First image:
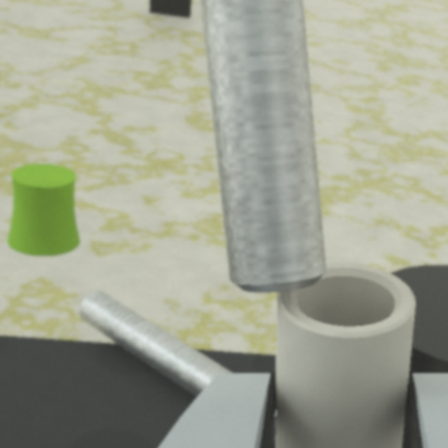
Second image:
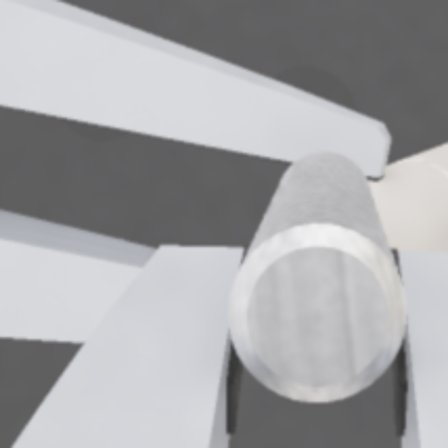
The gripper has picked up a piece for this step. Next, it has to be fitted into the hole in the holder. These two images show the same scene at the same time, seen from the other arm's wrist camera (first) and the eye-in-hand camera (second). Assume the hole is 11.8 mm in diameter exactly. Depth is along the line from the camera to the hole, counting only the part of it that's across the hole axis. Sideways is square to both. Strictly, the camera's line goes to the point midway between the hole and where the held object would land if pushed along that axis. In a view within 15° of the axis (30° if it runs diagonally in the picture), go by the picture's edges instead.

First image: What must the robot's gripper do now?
Tilt the piece's back end 7° to the right and 20° nearer to the camera, pivoting on its tip. Move the piece 7.9 mm to the right and 0.9 mm further from the camera. Then push it straight in.

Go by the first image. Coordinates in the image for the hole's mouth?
[346, 295]

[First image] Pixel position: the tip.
[279, 284]

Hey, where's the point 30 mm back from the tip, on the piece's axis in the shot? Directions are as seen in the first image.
[254, 21]

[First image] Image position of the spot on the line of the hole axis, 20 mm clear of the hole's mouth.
[354, 138]

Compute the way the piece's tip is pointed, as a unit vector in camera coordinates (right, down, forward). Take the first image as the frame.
[0.08, 0.98, 0.17]

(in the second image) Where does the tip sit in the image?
[324, 196]

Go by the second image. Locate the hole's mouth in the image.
[326, 258]

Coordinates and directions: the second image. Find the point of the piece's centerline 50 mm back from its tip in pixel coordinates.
[321, 247]

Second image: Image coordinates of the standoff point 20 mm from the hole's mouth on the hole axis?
[261, 291]

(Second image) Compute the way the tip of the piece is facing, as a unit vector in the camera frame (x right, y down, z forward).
[-0.06, 0.00, 1.00]

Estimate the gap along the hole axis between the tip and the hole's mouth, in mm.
1.8 mm

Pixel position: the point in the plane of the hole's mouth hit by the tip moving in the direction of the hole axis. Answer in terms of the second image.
[329, 194]

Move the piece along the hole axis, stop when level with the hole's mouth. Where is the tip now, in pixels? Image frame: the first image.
[279, 297]

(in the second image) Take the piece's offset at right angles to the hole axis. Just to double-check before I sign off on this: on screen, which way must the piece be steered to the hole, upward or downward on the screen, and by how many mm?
Downward, 7.0 mm

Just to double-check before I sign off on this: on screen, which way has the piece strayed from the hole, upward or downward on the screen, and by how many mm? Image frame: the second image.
Upward, 7.0 mm
